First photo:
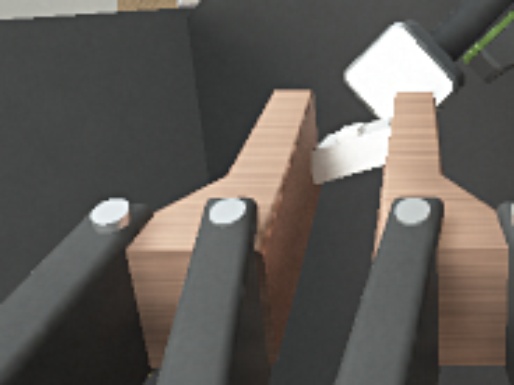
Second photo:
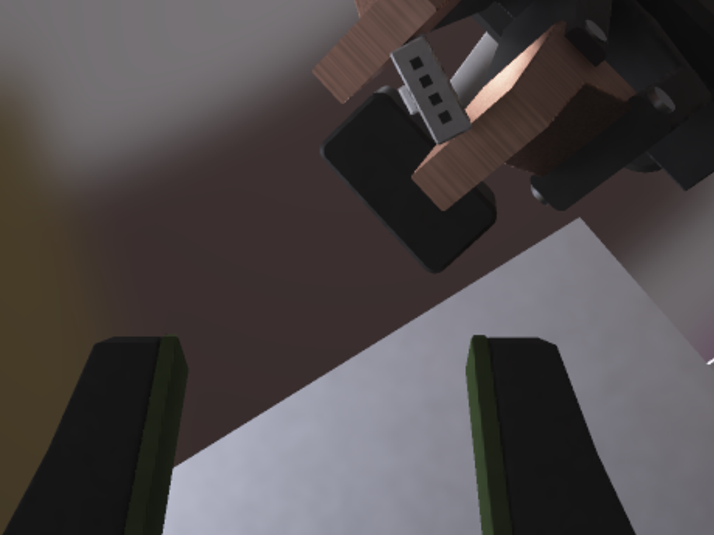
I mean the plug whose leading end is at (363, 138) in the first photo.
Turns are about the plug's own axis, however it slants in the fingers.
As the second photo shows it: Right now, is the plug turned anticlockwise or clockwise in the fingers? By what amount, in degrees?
clockwise, 16.1°
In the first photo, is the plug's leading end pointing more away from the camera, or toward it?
away
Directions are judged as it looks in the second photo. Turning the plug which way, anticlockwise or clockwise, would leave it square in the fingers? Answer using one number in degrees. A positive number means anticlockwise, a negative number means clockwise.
16.1
